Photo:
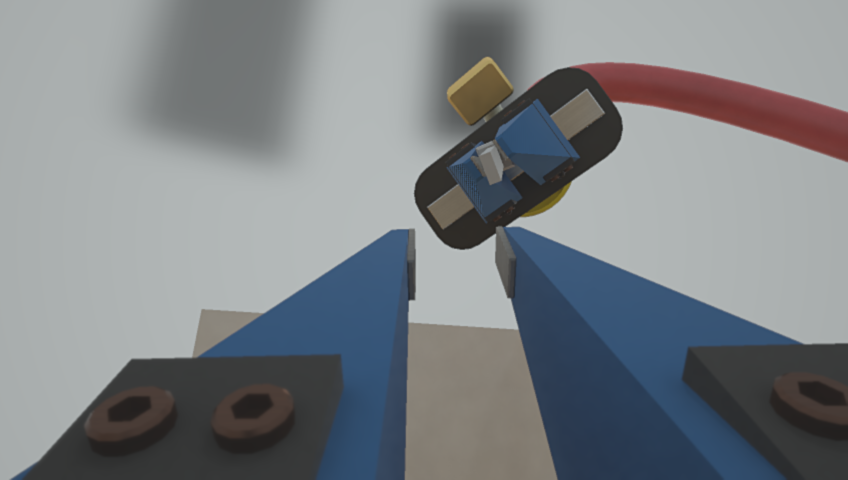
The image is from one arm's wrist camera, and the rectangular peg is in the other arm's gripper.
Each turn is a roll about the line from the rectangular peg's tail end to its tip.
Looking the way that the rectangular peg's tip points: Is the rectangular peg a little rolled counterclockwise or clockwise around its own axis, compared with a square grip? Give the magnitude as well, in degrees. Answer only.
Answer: counterclockwise, 15°
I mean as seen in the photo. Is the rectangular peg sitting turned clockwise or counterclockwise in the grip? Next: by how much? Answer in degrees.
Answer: clockwise, 15°
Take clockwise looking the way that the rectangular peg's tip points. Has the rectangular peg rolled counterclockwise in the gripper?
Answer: yes
